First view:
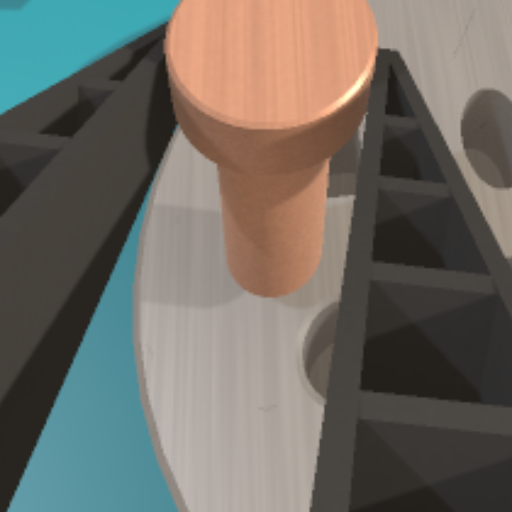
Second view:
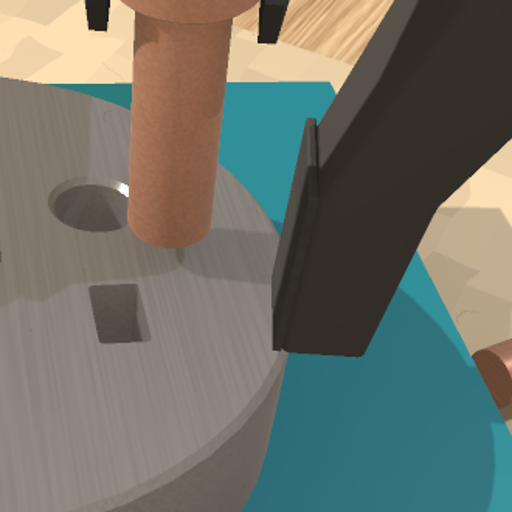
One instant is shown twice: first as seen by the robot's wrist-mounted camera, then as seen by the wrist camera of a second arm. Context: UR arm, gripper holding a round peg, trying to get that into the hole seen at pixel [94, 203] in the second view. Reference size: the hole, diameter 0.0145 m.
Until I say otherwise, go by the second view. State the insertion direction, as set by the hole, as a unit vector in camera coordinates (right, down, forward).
[-0.09, 0.72, 0.69]

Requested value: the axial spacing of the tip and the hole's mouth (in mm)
6

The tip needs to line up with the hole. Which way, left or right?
left

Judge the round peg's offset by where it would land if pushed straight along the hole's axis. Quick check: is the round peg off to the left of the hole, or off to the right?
It's off to the right.

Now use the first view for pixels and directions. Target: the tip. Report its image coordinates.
(274,248)

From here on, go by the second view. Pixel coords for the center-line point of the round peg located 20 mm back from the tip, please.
(176,123)

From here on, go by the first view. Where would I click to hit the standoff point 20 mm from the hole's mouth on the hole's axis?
(353,312)

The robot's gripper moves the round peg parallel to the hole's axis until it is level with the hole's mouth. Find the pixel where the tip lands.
(276,261)

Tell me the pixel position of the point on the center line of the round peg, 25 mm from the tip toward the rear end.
(274,168)

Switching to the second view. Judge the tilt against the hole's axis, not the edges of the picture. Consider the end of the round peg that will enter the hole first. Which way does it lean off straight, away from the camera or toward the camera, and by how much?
Away from the camera, 6°

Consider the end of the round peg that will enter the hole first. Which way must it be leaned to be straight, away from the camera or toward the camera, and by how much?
Toward the camera, 6°

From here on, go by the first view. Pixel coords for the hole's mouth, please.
(352,348)

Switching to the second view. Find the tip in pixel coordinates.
(169,219)

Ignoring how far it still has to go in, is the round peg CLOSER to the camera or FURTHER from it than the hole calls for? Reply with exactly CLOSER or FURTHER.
CLOSER

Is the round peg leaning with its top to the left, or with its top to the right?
Top to the left

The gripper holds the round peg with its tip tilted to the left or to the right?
The tip is tilted to the right.

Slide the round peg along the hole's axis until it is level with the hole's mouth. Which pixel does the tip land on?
(165,249)

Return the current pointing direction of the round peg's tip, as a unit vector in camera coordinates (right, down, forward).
[-0.05, 0.66, 0.75]

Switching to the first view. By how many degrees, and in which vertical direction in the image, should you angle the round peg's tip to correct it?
5° up
